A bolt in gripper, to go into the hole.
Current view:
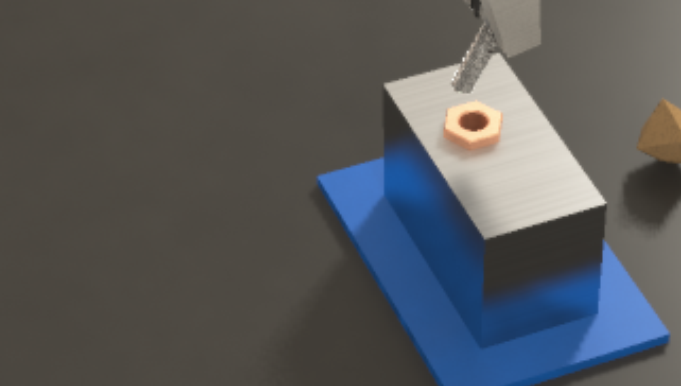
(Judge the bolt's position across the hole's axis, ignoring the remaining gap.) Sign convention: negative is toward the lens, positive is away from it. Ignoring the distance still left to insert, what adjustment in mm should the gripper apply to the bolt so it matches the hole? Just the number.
3
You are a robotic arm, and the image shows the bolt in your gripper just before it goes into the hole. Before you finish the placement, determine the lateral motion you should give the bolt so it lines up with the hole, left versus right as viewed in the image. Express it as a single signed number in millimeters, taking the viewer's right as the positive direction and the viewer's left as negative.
+3 mm
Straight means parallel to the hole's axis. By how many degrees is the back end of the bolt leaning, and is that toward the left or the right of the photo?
21°, toward the right.
